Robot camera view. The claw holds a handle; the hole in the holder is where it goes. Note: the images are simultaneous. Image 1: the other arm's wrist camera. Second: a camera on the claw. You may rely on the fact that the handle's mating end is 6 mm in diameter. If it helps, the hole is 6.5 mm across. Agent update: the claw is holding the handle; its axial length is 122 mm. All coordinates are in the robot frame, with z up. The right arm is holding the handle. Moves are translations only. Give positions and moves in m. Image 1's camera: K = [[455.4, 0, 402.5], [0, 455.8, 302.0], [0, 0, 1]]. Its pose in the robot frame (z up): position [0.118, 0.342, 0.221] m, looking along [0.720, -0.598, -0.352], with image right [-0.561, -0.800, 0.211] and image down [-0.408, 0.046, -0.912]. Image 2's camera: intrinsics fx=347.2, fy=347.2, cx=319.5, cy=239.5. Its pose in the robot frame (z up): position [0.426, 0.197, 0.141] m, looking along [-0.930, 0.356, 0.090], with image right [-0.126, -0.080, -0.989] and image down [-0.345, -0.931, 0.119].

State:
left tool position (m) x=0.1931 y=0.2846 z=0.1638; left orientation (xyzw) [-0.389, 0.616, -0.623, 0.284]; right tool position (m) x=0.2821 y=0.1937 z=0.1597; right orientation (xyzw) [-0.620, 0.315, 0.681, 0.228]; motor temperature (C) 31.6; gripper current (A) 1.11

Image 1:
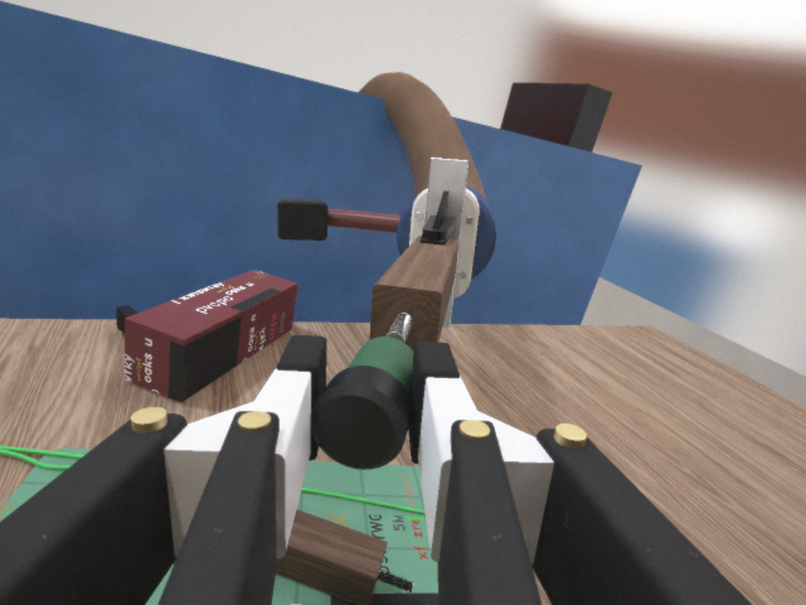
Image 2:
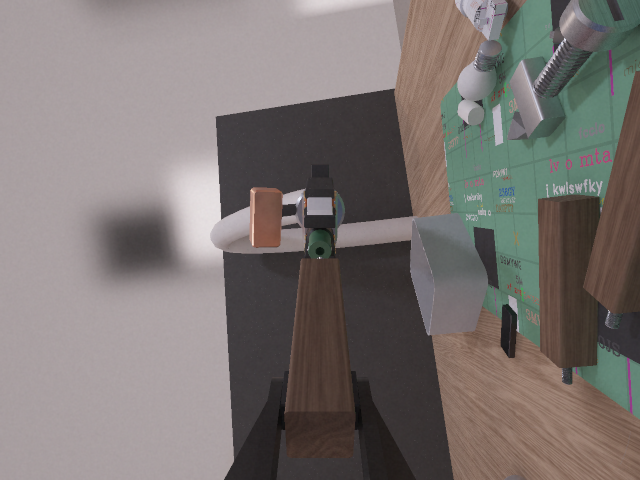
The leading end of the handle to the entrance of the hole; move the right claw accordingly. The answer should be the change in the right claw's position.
x=-0.0125 y=0.0108 z=0.0008

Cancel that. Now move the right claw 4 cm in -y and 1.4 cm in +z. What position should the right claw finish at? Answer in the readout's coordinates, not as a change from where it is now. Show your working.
Now at x=0.2821 y=0.1937 z=0.1597
Move by x=0.0000 y=-0.0400 z=0.0140
x: 0.2821 + 0.0000 = 0.2821
y: 0.1937 - 0.0400 = 0.1537
z: 0.1597 + 0.0140 = 0.1737
=> x=0.2821 y=0.1537 z=0.1737
